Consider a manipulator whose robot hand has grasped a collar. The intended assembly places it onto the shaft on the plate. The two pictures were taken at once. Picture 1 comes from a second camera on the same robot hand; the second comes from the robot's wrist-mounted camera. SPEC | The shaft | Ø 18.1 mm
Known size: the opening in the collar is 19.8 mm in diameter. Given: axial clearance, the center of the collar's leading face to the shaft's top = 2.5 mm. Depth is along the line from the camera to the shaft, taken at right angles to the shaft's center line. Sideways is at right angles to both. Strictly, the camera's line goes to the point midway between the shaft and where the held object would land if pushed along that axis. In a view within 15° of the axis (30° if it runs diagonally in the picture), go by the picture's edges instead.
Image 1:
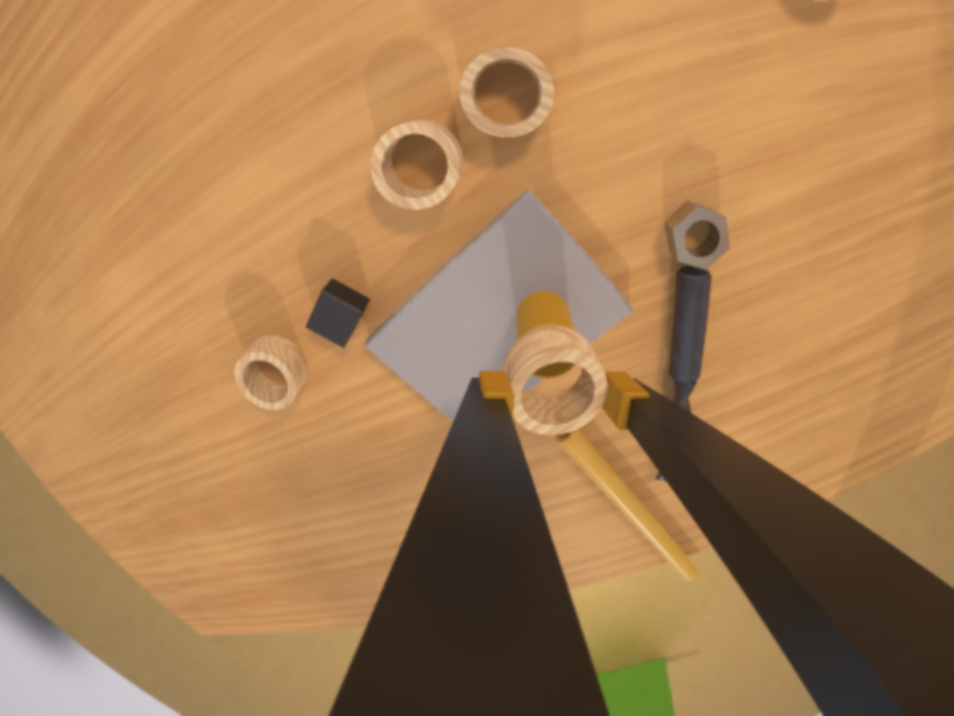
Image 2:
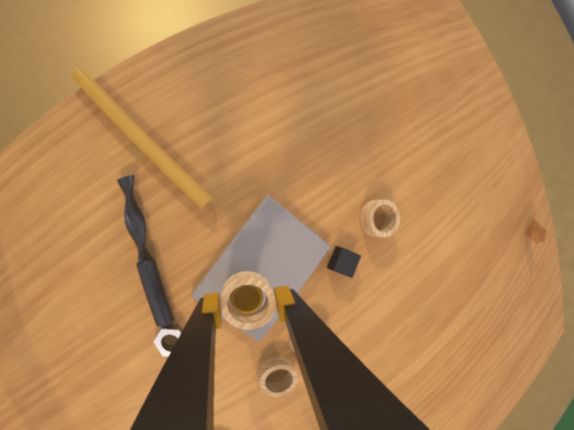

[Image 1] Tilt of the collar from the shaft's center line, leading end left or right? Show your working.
Leading end at x=548, y=367
10 mm back along its center line: x=555, y=386
If it were straight, that would be at x=551, y=386
The difference has a component of 4.2 px right
At about 3.74 px/mm, that's 4.2 / 3.74 = 1.1 mm
Its rear end leans asin(1.1 / 10) = 6° that way, so its leading end points left
=> left
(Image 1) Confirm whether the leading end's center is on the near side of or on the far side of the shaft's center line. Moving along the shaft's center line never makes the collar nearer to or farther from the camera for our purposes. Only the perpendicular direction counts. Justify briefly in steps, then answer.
Image 1: leading end at x=548, y=367, shaft at x=549, y=355
Image 2: leading end at x=247, y=295, shaft at x=247, y=299
Let g be the gap along the axis, d the offset away from image 1's camera, and s the offset to the right in image 1
s ≈ -0.5 mm
In image 1 it looks 3.3 mm out along the axis: 0.5 g + 0.87 d = 3.3
In image 2 it looks -1.5 mm out along the axis: 0.32 g - 0.94 d - 0.09 s = -1.5
Solving: g = 2.3 mm, d = 2.4 mm
=> far side
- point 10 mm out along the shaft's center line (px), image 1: x=551, y=374
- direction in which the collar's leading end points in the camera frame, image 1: [-0.06, -0.49, 0.87]
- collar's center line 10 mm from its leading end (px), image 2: x=247, y=301
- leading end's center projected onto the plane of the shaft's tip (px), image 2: x=246, y=294
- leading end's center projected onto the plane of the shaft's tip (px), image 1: x=548, y=363
